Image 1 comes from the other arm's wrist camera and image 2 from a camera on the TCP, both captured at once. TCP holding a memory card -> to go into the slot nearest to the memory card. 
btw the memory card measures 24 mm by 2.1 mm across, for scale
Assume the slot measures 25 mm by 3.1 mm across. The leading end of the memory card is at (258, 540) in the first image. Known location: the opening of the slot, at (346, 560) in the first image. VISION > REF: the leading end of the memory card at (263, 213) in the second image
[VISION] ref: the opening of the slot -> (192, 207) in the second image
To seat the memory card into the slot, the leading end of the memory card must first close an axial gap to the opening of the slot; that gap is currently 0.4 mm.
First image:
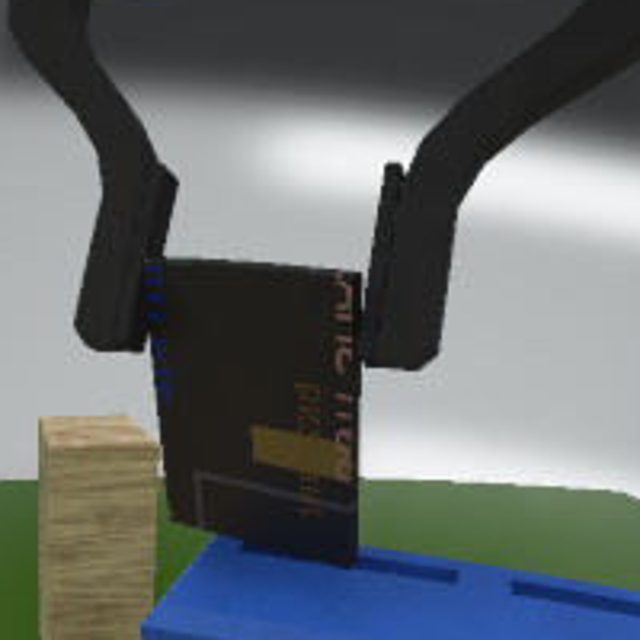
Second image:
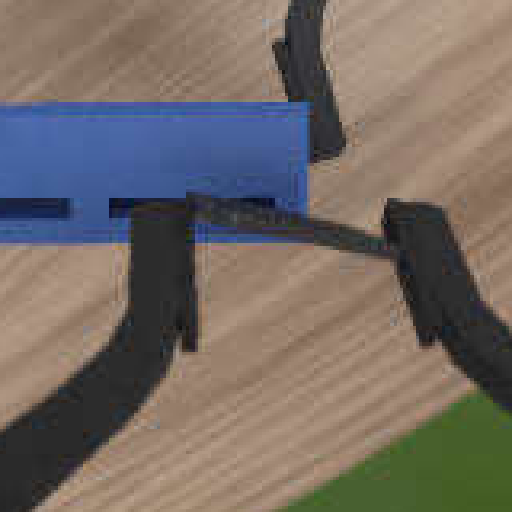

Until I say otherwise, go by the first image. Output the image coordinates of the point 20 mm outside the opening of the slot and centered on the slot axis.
(351, 386)
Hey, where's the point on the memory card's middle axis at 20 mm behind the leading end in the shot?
(250, 376)
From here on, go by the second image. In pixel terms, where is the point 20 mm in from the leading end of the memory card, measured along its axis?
(284, 224)
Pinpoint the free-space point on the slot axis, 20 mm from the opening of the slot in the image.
(200, 226)
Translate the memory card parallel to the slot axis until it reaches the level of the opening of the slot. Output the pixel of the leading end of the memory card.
(263, 213)
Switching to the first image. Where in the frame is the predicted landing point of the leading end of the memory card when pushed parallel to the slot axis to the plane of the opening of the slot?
(259, 543)
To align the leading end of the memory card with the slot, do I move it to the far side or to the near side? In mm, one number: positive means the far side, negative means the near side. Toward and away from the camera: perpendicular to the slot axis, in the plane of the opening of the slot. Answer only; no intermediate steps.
-4.0
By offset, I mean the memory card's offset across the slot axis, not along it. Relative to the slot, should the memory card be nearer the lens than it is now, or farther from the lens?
Nearer
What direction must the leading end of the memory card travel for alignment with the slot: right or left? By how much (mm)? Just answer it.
9.9 mm right
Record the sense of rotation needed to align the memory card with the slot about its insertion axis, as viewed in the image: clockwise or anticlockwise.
anticlockwise
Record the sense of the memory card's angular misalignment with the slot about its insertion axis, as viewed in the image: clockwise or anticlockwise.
clockwise
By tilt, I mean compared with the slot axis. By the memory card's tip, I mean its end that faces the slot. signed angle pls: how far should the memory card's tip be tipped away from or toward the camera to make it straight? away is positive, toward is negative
-3°
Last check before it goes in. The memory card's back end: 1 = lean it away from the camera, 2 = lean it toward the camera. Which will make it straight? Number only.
1
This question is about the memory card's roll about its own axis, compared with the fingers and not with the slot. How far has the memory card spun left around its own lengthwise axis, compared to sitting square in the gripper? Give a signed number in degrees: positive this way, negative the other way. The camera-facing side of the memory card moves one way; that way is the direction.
12
